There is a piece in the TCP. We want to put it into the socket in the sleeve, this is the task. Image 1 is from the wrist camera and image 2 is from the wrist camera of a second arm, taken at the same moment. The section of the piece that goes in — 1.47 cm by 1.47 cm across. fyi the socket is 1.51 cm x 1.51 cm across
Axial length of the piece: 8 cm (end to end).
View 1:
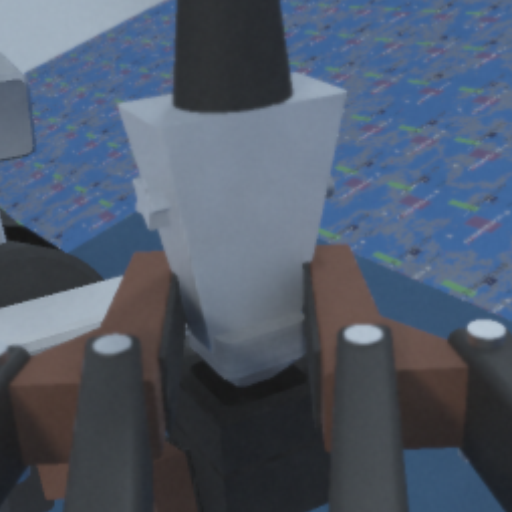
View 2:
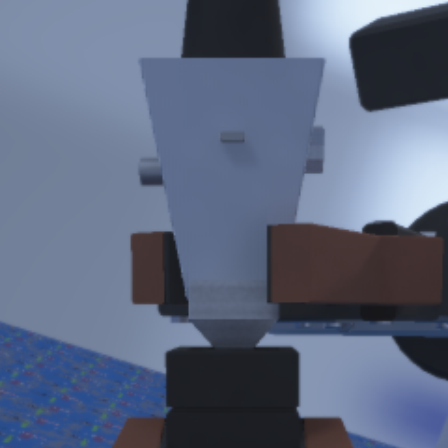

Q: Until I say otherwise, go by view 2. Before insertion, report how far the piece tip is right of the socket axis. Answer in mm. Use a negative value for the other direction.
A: 0.0

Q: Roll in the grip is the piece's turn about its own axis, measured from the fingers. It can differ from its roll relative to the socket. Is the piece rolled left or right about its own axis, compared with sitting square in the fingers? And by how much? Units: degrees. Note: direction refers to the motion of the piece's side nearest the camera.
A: Right, 29 degrees
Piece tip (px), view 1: (247, 372)
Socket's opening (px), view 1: (247, 373)
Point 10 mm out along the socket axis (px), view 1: (245, 318)
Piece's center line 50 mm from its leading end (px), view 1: (231, 60)
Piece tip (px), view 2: (234, 347)
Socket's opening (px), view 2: (234, 348)
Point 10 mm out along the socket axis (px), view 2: (234, 288)
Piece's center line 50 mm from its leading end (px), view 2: (233, 38)
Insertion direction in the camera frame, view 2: [0.00, 0.99, 0.12]
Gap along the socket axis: 0.2 mm
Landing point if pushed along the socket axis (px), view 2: (234, 348)
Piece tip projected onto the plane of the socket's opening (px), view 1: (247, 373)
